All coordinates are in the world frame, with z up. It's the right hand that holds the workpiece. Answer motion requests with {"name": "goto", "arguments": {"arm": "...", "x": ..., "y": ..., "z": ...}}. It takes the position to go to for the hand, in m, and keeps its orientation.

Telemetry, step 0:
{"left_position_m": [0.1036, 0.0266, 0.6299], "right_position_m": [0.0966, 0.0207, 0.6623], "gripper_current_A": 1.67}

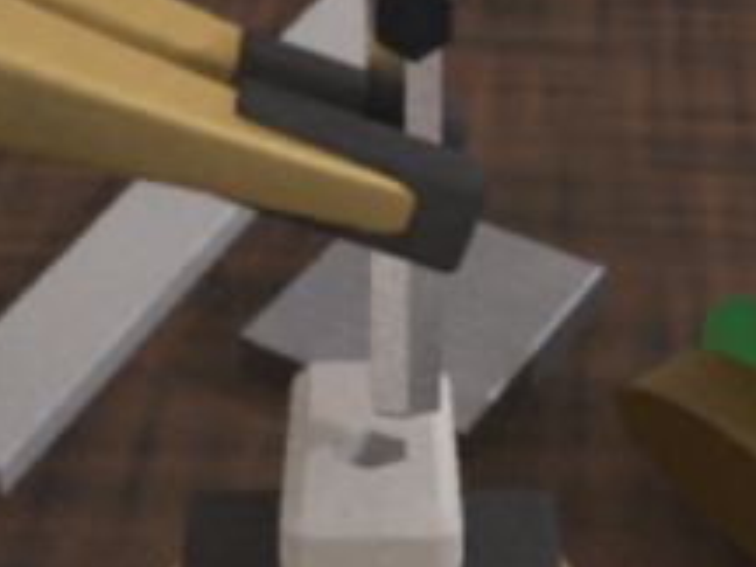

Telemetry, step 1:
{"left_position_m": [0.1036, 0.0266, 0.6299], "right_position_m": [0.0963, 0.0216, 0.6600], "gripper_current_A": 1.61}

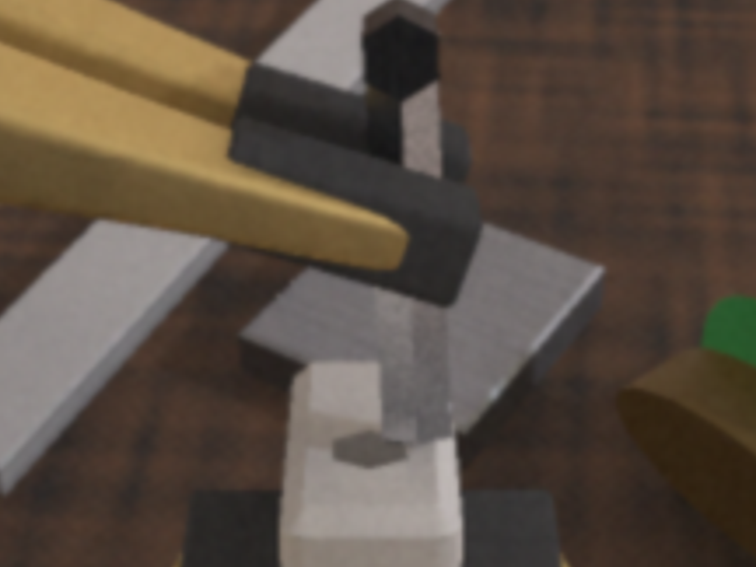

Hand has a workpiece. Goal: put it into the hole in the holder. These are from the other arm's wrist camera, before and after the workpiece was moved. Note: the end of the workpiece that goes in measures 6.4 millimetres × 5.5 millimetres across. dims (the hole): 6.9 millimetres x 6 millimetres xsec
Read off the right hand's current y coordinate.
0.0216
